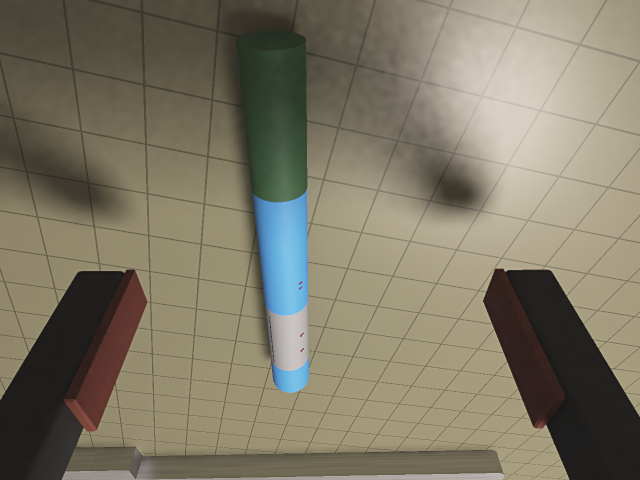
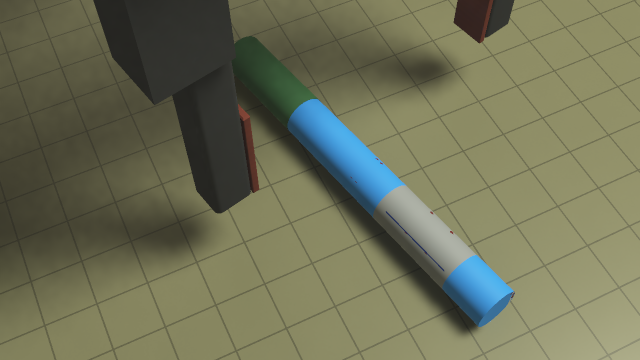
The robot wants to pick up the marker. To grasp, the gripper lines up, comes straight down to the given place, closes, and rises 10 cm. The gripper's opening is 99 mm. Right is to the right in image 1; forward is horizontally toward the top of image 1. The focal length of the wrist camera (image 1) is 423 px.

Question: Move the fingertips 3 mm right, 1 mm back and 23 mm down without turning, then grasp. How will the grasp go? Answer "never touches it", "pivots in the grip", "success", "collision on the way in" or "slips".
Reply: success
